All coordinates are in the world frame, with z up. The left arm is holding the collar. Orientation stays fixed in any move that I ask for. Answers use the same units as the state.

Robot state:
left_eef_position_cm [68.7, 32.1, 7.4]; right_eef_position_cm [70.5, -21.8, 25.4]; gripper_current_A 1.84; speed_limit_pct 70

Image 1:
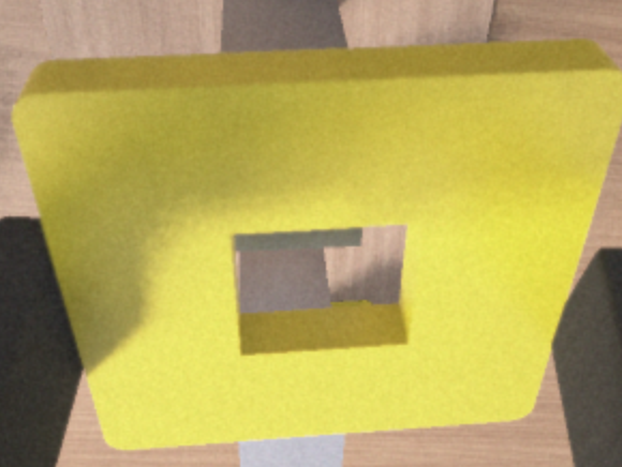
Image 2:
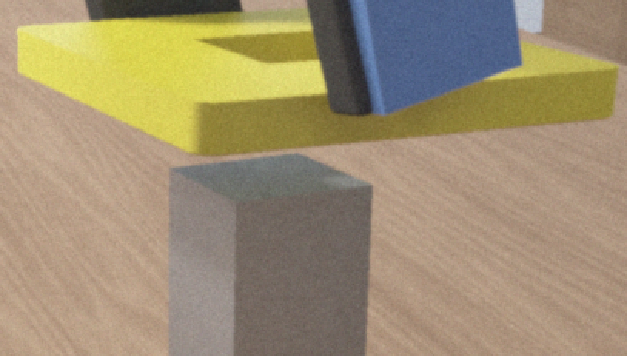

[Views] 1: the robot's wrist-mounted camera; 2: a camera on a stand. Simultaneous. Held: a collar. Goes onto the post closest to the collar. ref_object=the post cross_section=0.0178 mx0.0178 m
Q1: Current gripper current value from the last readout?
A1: 1.84 A
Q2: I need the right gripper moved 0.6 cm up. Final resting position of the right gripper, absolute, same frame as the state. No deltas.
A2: [70.5, -21.8, 26.0]
